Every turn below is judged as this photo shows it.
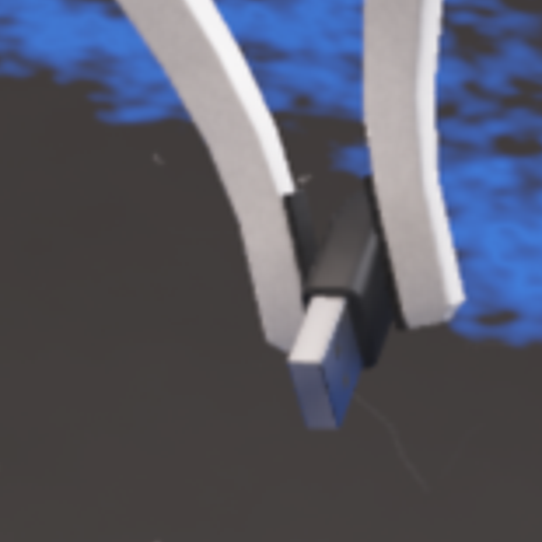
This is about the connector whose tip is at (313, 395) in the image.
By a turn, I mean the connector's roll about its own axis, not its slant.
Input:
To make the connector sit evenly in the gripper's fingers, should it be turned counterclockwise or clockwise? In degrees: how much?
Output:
13 degrees counterclockwise
